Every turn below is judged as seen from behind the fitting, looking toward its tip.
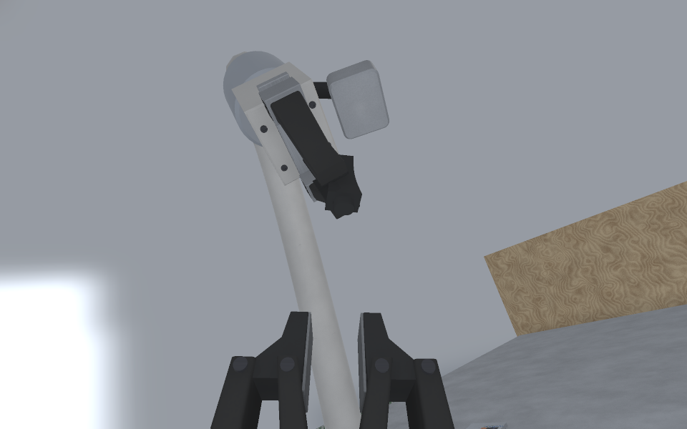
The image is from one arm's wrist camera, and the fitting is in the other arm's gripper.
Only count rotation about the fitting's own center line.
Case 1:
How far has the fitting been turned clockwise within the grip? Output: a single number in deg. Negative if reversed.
-27

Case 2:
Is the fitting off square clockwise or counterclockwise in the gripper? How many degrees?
counterclockwise, 27 degrees
